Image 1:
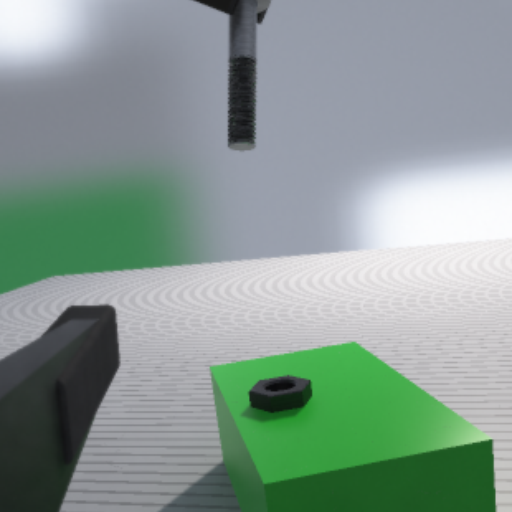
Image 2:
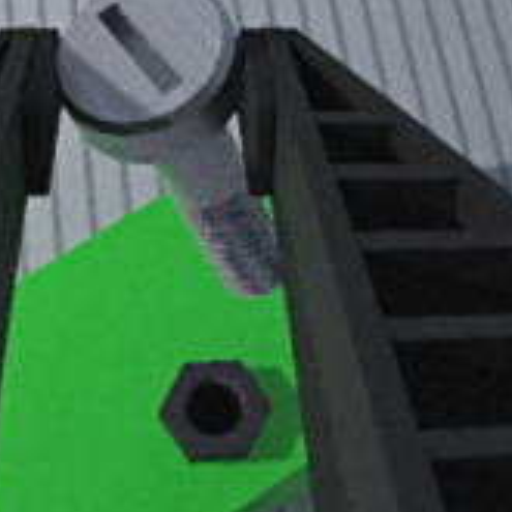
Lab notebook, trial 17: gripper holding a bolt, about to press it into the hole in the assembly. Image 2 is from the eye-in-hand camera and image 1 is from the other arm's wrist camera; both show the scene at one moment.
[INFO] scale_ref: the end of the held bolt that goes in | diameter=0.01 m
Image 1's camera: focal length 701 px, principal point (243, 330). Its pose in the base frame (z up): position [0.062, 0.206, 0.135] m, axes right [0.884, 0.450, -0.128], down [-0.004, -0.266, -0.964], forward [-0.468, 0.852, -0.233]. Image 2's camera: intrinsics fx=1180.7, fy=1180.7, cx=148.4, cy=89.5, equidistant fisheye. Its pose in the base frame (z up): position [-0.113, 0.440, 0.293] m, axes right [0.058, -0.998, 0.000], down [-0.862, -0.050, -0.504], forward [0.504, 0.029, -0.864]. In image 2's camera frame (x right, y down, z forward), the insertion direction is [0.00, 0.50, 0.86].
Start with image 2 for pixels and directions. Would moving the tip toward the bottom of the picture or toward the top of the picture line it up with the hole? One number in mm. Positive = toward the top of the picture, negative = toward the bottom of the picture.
3

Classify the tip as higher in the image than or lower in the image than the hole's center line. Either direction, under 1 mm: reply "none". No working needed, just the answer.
Lower

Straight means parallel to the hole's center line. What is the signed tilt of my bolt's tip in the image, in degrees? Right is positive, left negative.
16°

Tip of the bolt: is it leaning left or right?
Right.
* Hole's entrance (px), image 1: (279, 385)
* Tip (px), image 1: (241, 147)
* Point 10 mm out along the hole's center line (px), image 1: (276, 359)
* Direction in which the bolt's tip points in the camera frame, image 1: [-0.01, 1.00, -0.01]
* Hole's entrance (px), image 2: (215, 407)
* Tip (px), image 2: (254, 266)
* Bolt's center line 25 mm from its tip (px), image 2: (213, 189)
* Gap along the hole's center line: 87 mm
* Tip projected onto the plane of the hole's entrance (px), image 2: (220, 420)
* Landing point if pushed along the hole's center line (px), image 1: (271, 385)
